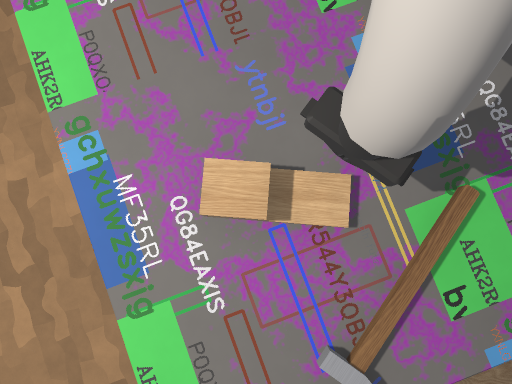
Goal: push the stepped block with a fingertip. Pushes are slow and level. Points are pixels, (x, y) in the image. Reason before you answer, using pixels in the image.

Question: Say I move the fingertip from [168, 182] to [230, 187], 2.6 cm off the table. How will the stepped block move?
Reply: Center of mass: [258, 193]
Looking along the push, its line passes 0.3 cm left of the center of mass.
That leaves almost no lever to turn it.
Answer: It slides along with almost no turn.
